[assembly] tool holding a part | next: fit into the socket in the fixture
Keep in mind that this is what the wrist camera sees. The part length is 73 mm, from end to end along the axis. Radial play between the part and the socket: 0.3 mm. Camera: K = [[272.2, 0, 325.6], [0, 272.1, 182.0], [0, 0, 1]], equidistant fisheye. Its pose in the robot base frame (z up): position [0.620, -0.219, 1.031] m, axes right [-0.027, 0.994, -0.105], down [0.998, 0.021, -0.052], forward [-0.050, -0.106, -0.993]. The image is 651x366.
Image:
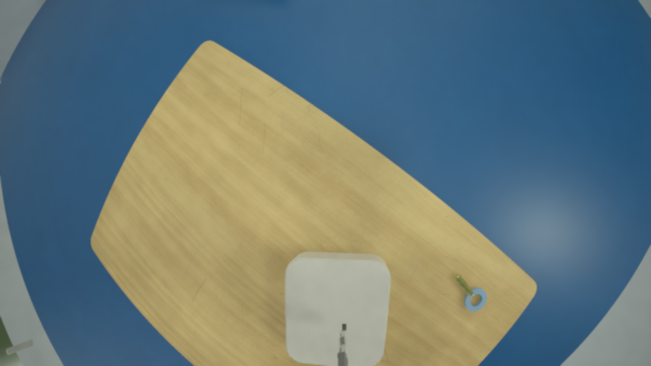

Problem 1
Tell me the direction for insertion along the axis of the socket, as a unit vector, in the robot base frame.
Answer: [0.00, 0.00, -1.00]

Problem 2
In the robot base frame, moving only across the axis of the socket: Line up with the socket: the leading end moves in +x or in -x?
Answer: +x

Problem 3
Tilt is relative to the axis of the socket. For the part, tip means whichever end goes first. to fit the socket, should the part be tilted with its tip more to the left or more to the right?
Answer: right

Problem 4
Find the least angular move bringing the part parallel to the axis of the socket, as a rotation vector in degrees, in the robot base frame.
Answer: [2, 8, 0]

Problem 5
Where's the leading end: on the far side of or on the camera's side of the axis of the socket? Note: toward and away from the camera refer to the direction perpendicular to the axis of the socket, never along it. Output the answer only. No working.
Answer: Camera's side

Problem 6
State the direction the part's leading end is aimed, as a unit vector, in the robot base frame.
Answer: [0.15, -0.04, -0.99]

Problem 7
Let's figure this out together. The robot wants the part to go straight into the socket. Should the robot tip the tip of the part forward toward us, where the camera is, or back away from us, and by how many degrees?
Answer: Forward toward us, 8.5 degrees.

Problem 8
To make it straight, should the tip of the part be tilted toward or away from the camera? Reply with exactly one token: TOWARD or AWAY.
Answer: TOWARD

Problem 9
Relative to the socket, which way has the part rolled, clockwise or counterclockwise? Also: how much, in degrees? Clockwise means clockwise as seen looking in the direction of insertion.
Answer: Can't tell exactly from this view: probably between 8.0° clockwise and 30.0° counterclockwise. I'd look again from closer, or from another side.

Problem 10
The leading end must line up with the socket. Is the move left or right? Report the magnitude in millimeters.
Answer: 0 mm

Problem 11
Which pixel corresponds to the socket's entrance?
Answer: [344, 327]

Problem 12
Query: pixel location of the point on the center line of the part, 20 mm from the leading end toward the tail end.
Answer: [342, 347]

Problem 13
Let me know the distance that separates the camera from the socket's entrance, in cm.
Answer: 16.9 cm

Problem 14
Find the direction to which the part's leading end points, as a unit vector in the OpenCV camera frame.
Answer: [0.06, 0.20, 0.98]

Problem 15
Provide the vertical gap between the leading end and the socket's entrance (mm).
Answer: 14

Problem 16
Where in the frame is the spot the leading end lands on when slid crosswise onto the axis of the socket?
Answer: [343, 338]

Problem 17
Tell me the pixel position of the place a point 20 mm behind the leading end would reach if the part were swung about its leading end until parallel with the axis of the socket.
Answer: [340, 352]

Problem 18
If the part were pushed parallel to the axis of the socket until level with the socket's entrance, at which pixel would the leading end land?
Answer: [344, 322]

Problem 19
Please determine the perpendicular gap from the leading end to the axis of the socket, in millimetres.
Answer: 3
